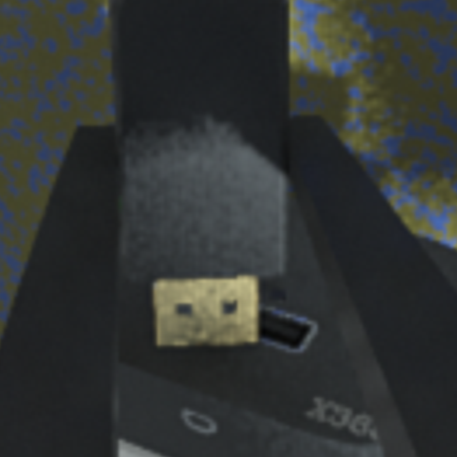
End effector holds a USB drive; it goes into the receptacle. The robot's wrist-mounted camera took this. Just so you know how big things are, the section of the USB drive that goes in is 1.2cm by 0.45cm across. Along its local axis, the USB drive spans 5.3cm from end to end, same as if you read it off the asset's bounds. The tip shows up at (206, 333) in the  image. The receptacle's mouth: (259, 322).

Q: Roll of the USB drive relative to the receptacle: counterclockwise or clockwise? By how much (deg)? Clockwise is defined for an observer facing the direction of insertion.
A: 31.0° counterclockwise
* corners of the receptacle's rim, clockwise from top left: (223, 295), (314, 326), (297, 350), (206, 318)
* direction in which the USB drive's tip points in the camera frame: [0.06, 0.88, 0.48]

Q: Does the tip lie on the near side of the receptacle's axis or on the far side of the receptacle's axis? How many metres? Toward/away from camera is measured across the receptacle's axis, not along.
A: 0.0037 m to the near side

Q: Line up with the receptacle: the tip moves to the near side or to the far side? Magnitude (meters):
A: 0.0037 m to the far side

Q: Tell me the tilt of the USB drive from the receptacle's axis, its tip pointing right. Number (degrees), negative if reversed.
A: -0.4

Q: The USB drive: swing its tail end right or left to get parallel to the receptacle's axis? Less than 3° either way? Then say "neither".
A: neither
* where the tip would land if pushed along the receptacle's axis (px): (206, 344)

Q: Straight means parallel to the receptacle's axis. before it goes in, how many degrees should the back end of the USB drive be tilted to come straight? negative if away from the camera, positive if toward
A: +2.7°

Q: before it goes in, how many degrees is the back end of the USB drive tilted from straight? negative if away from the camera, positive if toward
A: -2.7°
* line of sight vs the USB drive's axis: 49.6°
